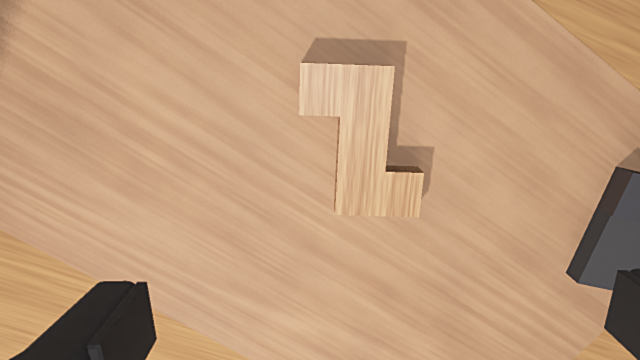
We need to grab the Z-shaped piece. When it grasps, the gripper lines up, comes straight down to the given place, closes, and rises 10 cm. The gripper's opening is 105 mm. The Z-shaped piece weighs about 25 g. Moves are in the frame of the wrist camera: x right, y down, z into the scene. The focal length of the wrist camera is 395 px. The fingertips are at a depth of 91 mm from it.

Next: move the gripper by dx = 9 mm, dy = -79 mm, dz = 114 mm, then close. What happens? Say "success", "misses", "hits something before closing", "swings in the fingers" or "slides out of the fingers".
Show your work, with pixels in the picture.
Open fingertips: (263, 85) and (465, 81)
Their height above the table: 5 mm
Way in: clear.
The fingers overlap it by 8 mm from their tips.
Width at the pads: 48 mm
Once gripped, the pads press on it head-on.
Weight: about 25 g
Center of mass: (361, 142), 32 mm horizontally from the middle of where it's gripped
The pads can hold that.
Answer: success

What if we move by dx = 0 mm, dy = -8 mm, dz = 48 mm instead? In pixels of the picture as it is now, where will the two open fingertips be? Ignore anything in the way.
(210, 242) and (508, 235)

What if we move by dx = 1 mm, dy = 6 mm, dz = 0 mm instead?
(158, 338) and (614, 327)

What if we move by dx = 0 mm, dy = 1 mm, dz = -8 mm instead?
(136, 326) and (637, 313)

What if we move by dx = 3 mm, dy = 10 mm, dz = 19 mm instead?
(192, 325) and (570, 315)

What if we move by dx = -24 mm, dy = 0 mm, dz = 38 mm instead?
(127, 271) and (449, 264)
